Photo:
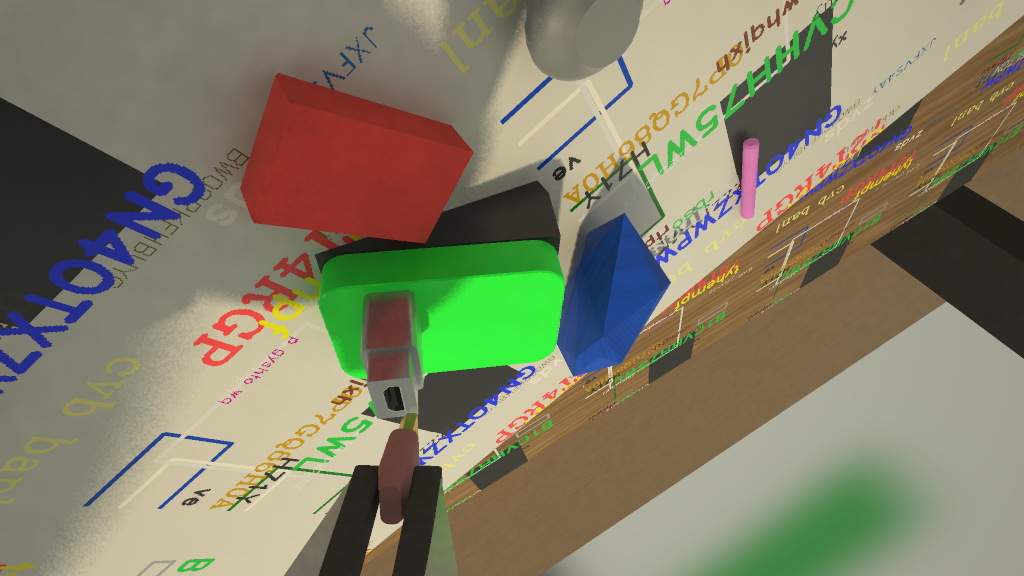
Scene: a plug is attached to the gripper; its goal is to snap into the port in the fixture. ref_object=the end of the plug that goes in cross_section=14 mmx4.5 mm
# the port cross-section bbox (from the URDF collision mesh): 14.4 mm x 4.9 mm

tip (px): [410, 434]
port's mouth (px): [393, 399]
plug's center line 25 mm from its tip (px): [393, 493]
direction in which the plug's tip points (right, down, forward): [-0.02, -0.31, 0.95]

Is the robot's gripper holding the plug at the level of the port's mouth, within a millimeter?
no
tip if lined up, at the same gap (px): [393, 444]
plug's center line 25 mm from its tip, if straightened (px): [412, 527]
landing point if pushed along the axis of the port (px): [409, 389]

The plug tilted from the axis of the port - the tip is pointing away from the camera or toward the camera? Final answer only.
away

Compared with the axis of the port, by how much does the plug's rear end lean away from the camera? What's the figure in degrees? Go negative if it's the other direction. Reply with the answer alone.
-31

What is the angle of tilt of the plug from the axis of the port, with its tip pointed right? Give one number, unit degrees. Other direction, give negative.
10

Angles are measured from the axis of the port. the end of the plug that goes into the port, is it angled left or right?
right

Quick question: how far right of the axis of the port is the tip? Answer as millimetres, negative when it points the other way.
5

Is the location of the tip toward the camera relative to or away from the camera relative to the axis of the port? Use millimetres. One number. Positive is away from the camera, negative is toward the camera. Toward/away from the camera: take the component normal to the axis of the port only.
-5

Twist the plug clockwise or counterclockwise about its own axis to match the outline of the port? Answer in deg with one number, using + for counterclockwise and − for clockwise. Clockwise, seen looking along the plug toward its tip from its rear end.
2
